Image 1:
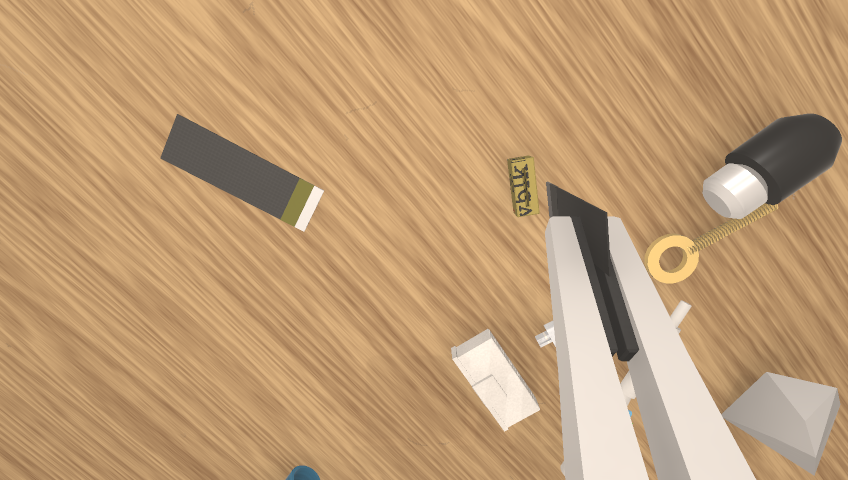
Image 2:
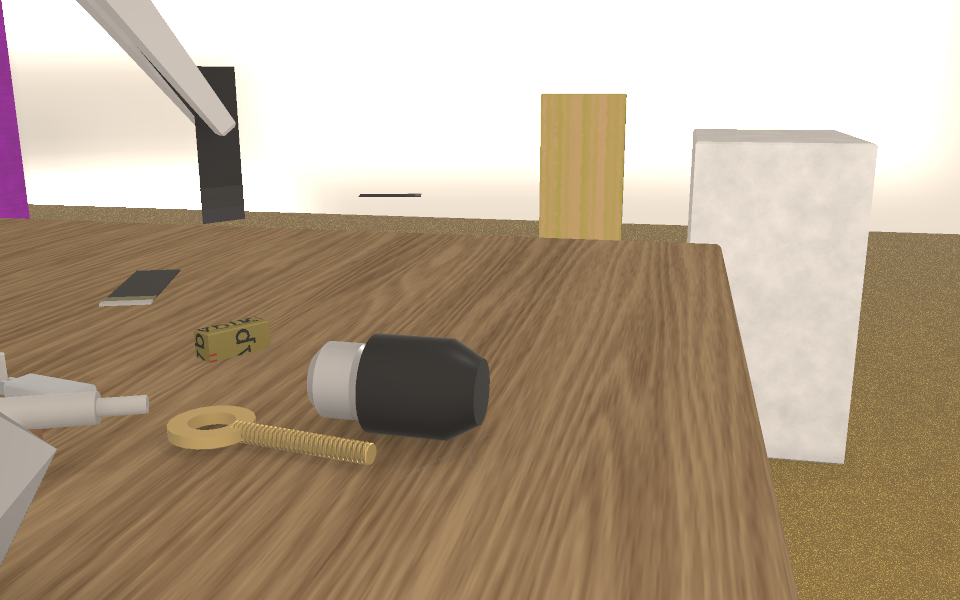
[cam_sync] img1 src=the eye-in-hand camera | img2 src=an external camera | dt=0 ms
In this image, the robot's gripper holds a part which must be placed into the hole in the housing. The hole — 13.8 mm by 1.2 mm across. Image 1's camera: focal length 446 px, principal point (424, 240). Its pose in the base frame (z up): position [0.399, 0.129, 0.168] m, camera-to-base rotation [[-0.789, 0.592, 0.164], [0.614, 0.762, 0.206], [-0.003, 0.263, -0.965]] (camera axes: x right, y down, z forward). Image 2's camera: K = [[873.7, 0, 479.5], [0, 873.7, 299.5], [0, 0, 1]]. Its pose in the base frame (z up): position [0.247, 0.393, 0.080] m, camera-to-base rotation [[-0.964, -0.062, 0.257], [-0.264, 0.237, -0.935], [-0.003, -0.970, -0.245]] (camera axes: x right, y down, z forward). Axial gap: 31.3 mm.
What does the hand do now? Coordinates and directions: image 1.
It's lined up and straight, so guide it straight in.
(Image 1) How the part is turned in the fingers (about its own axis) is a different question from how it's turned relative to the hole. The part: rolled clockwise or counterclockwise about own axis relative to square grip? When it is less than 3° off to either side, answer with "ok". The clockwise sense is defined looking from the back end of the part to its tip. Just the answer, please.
Counterclockwise
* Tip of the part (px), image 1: (549, 204)
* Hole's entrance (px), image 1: (525, 188)
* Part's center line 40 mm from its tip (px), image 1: (601, 240)
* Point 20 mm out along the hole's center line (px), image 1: (539, 197)
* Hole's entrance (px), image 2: (232, 324)
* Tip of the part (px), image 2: (224, 221)
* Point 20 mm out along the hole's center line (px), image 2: (227, 259)
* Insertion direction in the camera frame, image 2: [0.00, 0.97, 0.24]
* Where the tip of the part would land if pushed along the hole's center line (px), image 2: (232, 324)
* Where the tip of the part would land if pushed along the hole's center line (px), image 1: (525, 188)
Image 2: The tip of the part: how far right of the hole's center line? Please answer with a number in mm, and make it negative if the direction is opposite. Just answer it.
0.0
